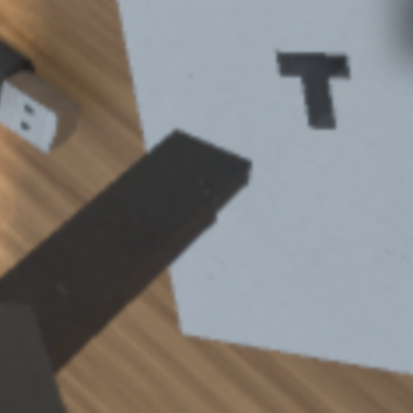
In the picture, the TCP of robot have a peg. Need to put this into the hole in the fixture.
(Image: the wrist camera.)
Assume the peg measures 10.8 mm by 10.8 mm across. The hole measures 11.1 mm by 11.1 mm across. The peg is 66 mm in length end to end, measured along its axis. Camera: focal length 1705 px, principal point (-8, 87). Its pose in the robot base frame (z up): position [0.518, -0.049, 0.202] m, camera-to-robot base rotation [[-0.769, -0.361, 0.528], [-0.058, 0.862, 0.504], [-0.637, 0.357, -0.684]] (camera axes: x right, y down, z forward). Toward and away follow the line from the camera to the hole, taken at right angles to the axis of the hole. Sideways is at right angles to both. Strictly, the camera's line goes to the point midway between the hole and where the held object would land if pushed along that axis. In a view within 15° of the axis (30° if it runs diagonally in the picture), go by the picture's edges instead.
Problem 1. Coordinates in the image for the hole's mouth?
(316, 91)
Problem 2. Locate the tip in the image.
(208, 179)
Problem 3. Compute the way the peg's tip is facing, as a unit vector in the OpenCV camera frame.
[0.58, -0.41, 0.71]
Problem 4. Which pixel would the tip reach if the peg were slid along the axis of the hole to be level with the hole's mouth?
(318, 100)
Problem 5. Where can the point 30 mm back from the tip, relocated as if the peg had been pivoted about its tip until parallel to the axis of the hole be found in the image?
(61, 284)
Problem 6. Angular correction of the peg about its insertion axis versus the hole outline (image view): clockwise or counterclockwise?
counterclockwise
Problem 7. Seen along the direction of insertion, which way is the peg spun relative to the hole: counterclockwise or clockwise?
It's spun clockwise.
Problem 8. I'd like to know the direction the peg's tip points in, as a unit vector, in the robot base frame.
[0.07, -0.03, -1.00]
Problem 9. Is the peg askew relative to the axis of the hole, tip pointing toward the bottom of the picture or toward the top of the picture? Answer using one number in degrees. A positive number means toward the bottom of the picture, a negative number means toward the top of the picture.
-4
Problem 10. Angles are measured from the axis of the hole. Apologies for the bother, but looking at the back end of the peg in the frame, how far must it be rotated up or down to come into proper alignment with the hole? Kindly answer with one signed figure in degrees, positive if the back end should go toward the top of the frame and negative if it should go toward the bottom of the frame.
+4°
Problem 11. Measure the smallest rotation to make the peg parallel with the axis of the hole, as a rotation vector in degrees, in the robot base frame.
[2, 4, 0]
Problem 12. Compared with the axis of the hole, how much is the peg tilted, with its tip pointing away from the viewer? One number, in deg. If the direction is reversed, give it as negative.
1
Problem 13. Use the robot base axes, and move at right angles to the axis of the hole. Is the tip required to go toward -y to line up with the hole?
yes
